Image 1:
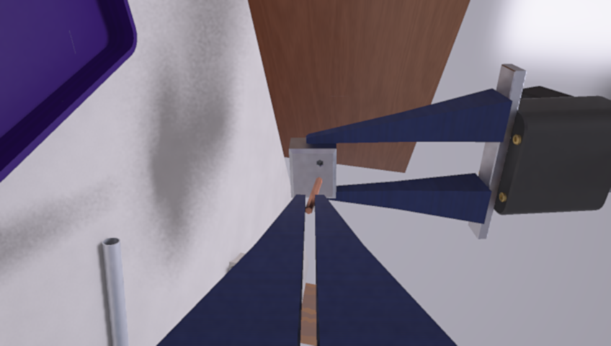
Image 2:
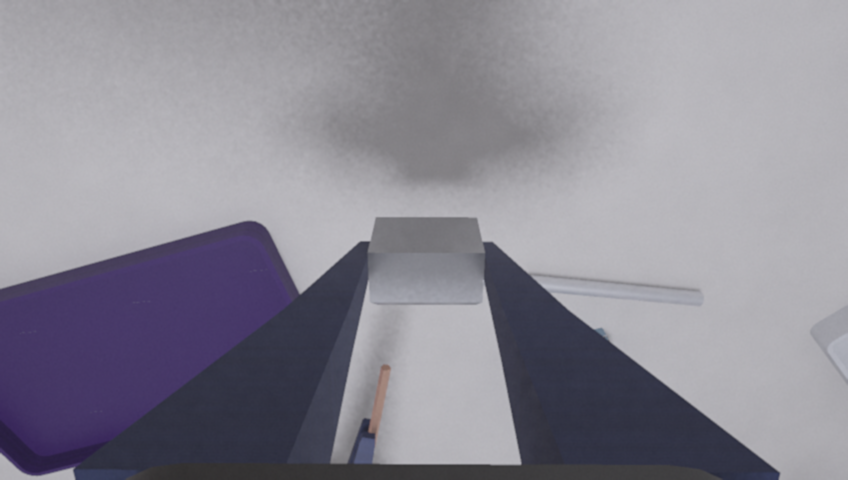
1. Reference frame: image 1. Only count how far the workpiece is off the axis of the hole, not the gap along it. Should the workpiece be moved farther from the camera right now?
Yes

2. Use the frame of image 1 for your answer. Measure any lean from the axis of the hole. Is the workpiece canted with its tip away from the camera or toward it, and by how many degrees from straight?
Tip away from the camera, 10°

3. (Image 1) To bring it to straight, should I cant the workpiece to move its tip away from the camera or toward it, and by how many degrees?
Tip toward the camera, 10°

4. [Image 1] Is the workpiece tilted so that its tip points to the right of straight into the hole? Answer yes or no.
yes

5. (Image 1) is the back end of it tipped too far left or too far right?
left

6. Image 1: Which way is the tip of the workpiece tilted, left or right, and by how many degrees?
Right, 6 degrees
